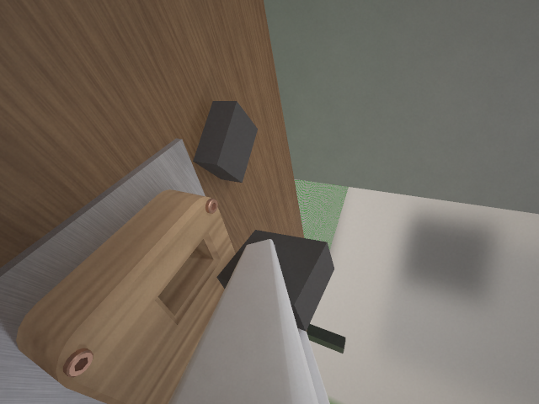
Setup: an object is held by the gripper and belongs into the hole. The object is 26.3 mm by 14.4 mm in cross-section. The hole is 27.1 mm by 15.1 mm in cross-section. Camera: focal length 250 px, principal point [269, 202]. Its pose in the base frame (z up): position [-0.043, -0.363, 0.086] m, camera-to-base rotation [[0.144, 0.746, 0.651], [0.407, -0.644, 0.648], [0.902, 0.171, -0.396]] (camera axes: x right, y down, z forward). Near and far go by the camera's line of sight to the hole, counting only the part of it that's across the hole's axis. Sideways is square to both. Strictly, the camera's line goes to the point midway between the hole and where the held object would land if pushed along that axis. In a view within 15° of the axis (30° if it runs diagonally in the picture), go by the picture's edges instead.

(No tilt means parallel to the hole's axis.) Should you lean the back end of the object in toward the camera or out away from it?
away
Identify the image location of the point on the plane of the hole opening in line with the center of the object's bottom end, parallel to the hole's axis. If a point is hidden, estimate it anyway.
[215, 254]
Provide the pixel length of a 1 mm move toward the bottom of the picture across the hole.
2.7
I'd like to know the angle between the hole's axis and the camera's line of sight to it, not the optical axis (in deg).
55 degrees
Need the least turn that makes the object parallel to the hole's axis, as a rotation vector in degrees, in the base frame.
[-6, 13, 0]
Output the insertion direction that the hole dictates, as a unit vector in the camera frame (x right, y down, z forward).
[-0.90, -0.17, 0.40]
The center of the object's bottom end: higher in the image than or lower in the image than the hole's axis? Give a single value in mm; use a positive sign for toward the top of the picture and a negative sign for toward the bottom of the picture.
11.2
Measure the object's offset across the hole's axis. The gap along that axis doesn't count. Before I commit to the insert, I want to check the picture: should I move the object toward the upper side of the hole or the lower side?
Move it toward the lower side in the picture.
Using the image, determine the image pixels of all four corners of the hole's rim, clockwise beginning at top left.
[207, 239], [217, 260], [178, 317], [161, 298]
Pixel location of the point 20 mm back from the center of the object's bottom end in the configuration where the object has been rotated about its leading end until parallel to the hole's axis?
[288, 277]
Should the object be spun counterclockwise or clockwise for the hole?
Counterclockwise
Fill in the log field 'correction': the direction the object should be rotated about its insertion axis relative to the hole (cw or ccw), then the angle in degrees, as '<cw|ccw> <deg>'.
ccw 2
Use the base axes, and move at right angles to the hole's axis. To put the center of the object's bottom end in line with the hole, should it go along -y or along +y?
-y
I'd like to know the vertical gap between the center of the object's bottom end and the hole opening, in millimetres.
14.4 mm
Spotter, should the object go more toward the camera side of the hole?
Yes
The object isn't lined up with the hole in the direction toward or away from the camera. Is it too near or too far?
Too far
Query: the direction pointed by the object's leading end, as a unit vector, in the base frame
[0.22, 0.10, -0.97]
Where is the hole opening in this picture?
[193, 276]
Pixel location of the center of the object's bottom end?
[243, 263]
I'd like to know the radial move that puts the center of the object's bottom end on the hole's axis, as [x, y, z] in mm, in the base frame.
[-3.8, -14.2, 0.0]
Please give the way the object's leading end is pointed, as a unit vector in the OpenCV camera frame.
[-0.80, -0.07, 0.60]
